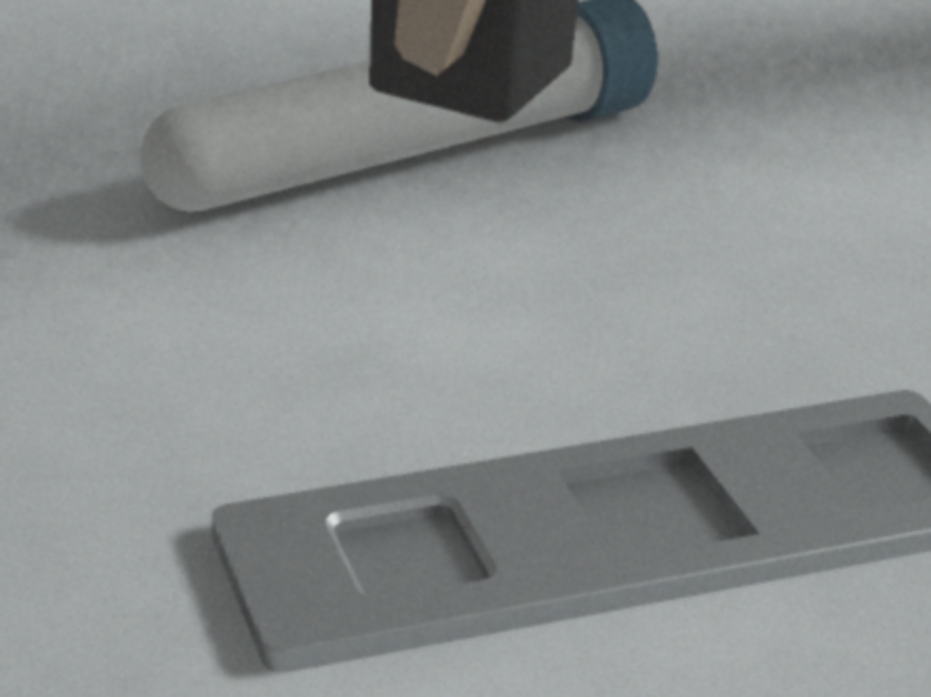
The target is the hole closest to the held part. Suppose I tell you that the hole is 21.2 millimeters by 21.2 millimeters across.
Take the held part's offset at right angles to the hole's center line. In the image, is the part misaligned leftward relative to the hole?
No
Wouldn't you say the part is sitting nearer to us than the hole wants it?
Yes
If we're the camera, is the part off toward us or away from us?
toward us
